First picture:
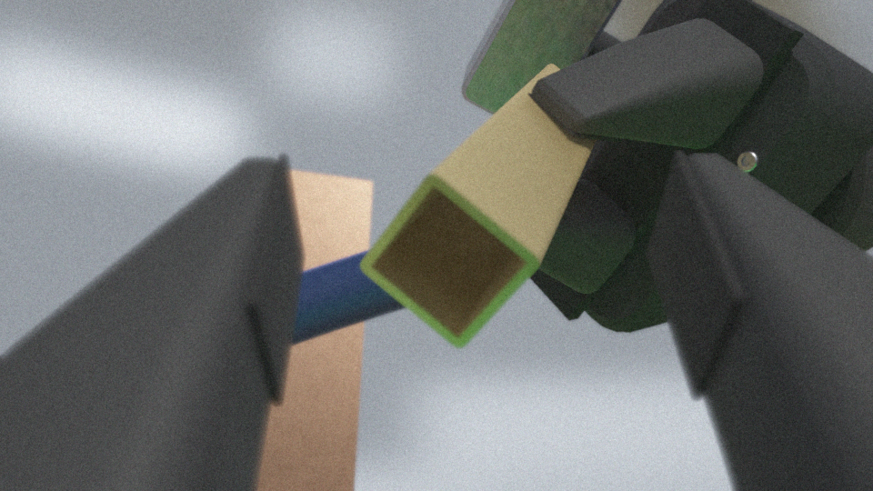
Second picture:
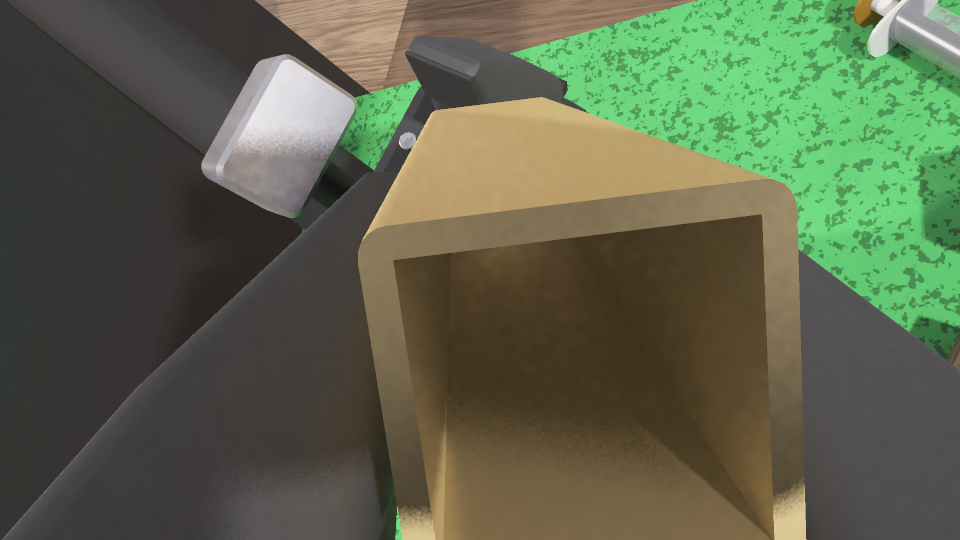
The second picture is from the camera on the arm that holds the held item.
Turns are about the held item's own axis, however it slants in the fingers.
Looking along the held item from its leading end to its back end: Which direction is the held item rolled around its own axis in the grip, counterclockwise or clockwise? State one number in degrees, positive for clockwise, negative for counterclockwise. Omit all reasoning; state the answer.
7
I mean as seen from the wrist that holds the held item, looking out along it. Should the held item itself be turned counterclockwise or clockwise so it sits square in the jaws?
Clockwise
